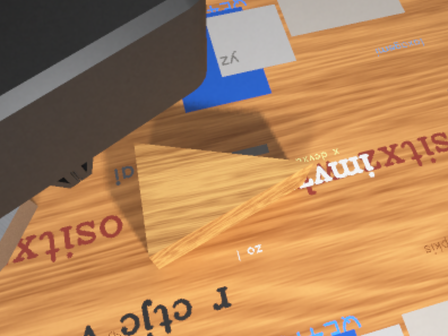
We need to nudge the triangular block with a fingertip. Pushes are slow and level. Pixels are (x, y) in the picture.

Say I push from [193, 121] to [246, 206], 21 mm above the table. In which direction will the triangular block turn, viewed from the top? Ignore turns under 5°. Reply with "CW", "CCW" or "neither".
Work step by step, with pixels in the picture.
In the picture, it goes mostly down.
The center of mass is at [201, 195].
The push's line passes right of the center of mass.
Pushing down, right of the center of mass, turns it clockwise.
Answer: CW
